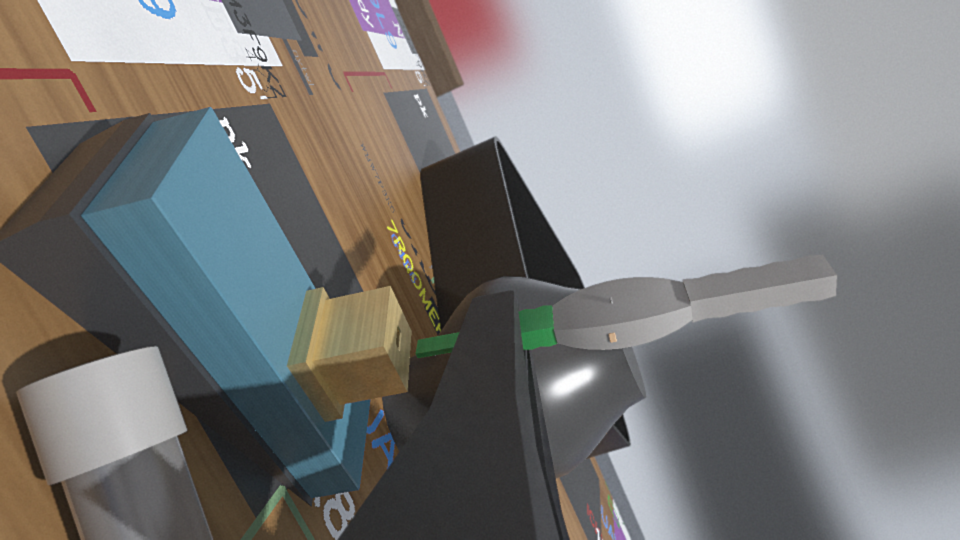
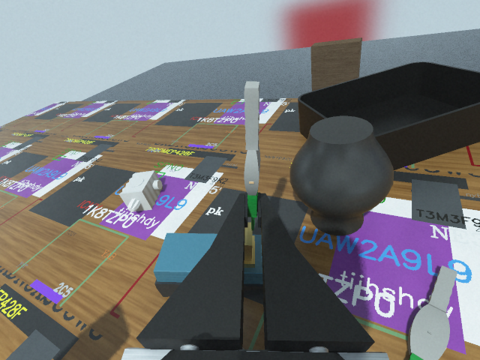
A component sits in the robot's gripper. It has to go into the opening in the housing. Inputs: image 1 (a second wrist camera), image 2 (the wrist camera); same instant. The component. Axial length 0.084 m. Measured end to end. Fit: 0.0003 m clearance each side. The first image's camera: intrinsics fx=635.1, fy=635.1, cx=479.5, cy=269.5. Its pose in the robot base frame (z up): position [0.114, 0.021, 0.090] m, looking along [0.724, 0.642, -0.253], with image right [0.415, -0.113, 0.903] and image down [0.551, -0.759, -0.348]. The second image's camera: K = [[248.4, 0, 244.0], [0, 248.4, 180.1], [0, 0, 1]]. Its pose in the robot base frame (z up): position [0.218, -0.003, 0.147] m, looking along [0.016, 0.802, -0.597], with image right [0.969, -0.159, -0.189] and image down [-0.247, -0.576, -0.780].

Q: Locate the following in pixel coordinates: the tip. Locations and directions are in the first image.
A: (417, 348)
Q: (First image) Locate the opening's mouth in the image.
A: (398, 338)
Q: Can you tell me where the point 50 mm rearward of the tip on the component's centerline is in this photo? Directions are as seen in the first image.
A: (649, 307)
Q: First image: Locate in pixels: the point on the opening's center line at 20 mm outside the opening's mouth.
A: (492, 318)
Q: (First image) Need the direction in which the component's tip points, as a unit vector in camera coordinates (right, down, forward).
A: [-0.96, 0.19, 0.20]
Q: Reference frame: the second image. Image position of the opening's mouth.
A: (240, 233)
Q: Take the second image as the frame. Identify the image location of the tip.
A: (253, 227)
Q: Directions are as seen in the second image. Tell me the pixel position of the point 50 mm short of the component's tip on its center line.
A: (252, 159)
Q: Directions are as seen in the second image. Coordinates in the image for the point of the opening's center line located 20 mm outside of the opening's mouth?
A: (239, 208)
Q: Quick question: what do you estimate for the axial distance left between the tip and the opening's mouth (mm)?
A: 1.6 mm
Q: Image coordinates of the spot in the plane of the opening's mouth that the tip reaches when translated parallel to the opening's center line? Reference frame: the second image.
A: (252, 229)
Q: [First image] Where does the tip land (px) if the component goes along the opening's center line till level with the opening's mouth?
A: (410, 350)
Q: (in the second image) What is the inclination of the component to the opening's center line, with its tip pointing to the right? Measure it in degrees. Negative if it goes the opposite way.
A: +2
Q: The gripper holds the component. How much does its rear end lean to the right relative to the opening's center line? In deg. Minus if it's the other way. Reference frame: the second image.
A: -2
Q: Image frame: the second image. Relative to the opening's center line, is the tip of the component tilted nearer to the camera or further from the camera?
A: further
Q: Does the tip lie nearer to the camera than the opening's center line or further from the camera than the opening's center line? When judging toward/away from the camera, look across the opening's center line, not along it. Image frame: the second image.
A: further
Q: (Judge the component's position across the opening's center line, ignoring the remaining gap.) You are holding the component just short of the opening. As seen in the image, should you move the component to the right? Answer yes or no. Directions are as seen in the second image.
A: No
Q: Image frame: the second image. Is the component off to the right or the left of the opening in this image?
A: The right
